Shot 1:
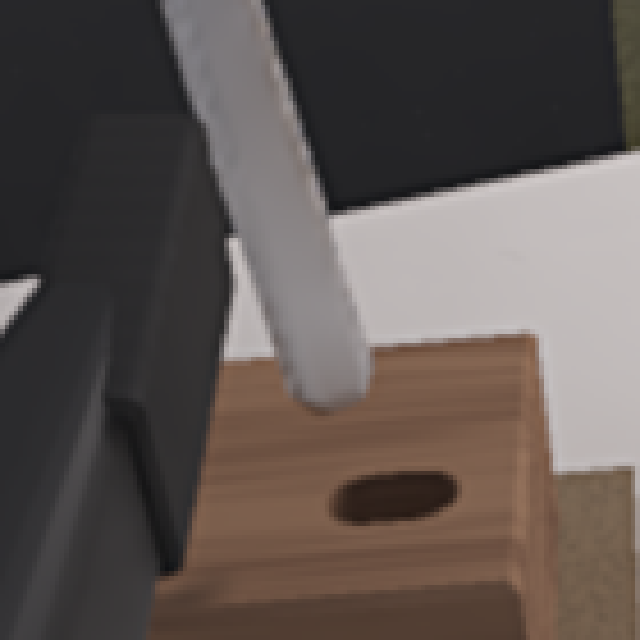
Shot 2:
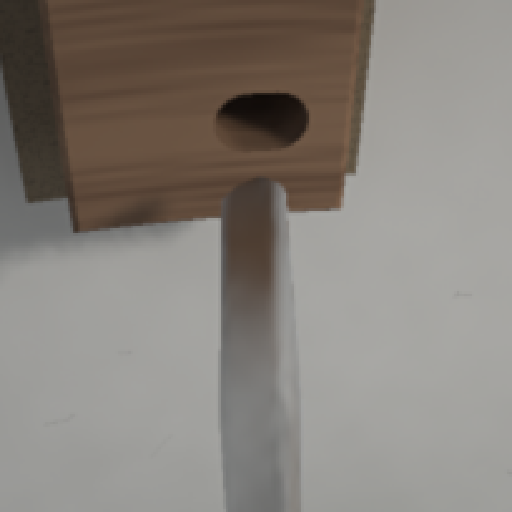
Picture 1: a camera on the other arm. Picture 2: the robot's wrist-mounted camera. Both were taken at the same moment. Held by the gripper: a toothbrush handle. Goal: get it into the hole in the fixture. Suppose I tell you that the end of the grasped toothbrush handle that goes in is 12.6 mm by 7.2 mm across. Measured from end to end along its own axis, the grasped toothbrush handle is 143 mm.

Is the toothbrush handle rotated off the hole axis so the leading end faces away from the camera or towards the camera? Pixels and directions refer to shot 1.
towards
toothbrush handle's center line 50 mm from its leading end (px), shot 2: [259, 374]
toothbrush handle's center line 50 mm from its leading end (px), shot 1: [234, 77]
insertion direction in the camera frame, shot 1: [0.10, 0.95, 0.30]
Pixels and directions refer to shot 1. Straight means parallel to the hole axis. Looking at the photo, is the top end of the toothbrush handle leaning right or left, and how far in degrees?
Left, 8°
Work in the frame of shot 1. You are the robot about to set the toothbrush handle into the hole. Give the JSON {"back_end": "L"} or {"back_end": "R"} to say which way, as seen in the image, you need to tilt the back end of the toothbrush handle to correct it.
{"back_end": "R"}
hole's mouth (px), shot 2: [261, 122]
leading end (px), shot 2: [252, 188]
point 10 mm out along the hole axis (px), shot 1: [384, 435]
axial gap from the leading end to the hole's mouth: 18.0 mm
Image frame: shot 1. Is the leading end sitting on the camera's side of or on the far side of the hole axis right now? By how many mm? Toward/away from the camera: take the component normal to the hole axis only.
camera's side, 3.6 mm
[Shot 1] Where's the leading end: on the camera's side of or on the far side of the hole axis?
camera's side
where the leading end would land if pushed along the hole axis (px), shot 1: [357, 516]
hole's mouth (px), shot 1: [393, 496]
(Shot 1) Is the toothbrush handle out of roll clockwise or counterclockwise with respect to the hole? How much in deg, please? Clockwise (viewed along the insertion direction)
counterclockwise, 26°
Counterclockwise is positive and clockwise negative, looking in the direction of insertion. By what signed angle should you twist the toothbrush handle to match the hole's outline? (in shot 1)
-26°
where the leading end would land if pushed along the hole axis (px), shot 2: [238, 141]
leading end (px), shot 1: [339, 403]
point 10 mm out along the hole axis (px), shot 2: [270, 146]
